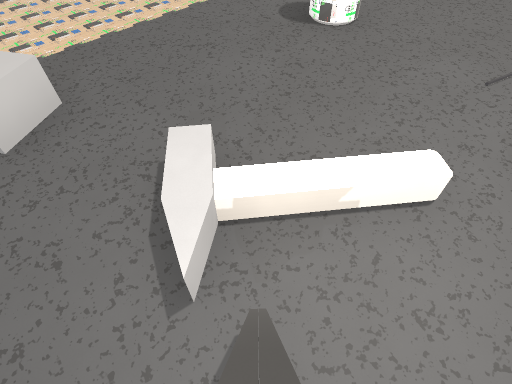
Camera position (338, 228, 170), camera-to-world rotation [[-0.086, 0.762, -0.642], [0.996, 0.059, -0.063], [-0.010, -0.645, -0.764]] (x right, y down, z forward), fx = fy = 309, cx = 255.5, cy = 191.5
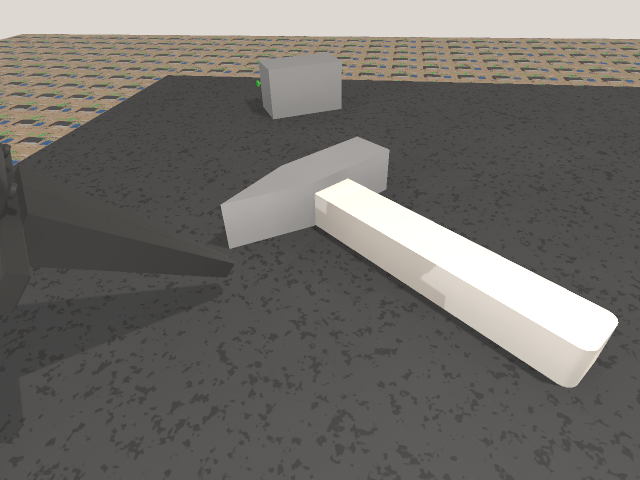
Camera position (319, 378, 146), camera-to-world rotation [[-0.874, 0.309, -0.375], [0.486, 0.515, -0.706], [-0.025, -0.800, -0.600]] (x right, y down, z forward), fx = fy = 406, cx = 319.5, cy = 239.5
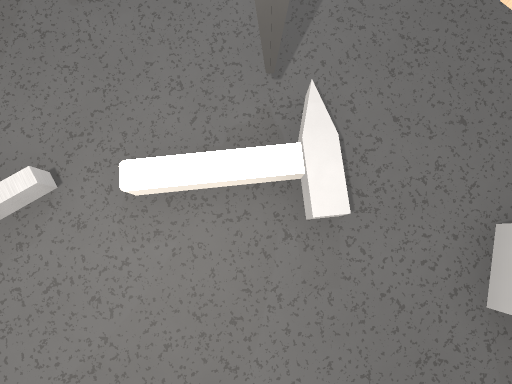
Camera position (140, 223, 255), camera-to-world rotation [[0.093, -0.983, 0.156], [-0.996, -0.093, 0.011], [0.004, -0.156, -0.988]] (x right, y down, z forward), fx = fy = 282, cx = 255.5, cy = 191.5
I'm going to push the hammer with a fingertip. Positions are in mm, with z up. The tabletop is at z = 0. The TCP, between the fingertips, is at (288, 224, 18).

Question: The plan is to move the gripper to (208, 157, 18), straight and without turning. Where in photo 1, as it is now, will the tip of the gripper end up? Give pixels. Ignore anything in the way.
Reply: (167, 184)

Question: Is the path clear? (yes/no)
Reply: no
